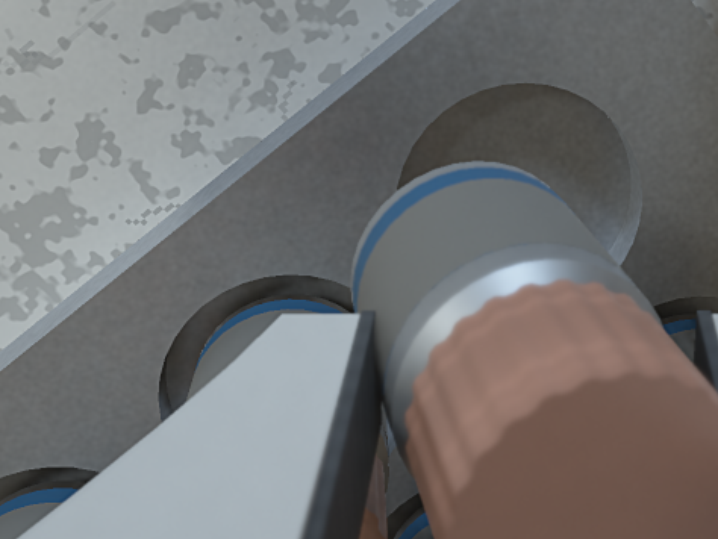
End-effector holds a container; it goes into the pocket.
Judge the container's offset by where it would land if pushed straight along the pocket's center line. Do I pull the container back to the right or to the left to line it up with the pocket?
right

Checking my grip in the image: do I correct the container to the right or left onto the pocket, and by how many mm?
Right, 7.2 mm

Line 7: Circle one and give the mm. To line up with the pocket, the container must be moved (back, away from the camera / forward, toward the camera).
Back, away from the camera, 4.9 mm

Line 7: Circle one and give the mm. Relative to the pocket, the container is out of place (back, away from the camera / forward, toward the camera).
Forward, toward the camera, 4.9 mm

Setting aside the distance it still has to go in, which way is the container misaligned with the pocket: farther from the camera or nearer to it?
Nearer

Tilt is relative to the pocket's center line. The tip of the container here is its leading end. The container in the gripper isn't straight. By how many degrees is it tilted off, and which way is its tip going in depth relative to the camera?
7°, tip toward the camera

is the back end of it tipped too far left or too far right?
right

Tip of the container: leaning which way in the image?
Left

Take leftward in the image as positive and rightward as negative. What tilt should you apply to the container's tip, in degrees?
-6°
